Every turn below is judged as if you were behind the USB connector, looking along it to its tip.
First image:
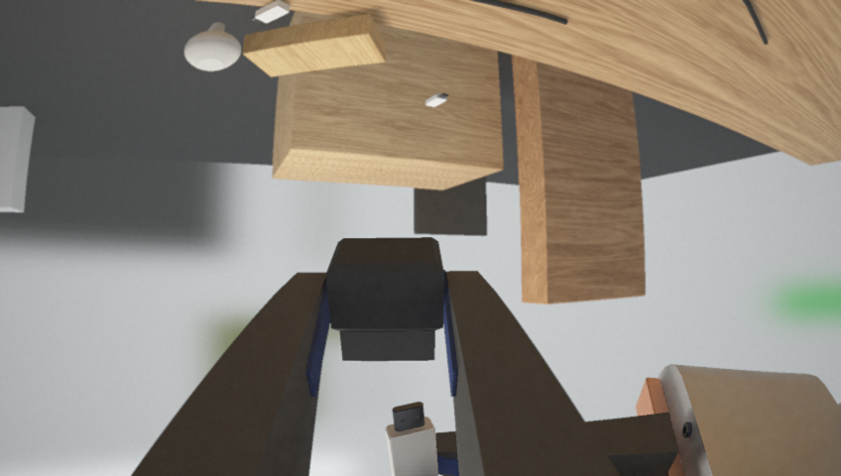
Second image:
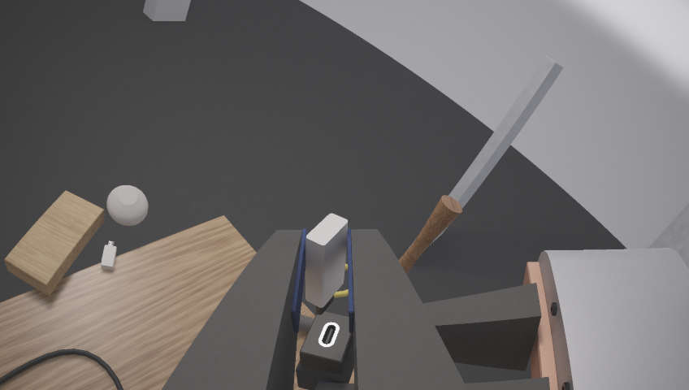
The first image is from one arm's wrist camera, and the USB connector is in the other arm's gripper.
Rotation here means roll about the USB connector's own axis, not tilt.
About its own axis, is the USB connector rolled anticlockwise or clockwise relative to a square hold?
clockwise

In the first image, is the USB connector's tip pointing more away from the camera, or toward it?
toward
